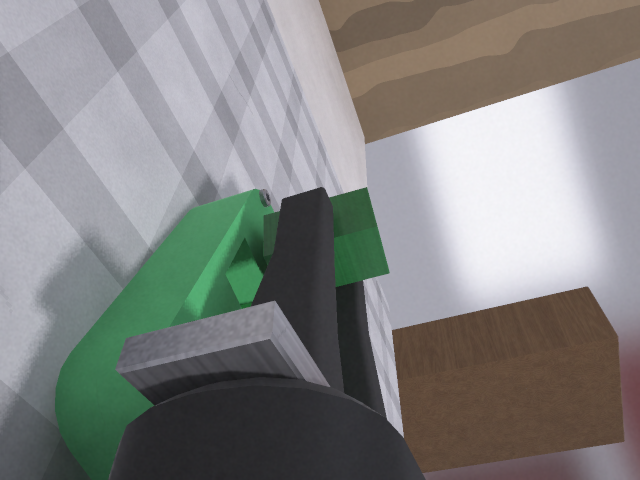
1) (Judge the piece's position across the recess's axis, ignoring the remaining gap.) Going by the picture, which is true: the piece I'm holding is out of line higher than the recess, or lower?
higher
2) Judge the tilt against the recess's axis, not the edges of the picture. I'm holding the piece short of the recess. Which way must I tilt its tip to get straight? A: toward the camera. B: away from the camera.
B
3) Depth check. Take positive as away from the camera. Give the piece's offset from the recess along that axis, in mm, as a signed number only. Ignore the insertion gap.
+14.7
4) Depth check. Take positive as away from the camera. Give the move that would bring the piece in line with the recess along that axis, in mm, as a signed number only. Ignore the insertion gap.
-14.7
